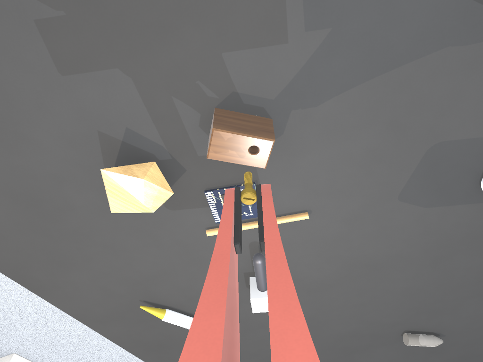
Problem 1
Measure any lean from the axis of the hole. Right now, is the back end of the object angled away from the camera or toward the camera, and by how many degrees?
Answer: Toward the camera, 3 degrees
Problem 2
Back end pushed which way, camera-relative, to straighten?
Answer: Away from the camera.
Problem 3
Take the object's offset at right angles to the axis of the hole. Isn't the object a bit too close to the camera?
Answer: No
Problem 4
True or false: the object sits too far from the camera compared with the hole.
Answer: True
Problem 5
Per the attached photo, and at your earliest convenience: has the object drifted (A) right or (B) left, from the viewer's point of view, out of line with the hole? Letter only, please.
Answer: B
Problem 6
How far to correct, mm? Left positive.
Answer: -3.4 mm
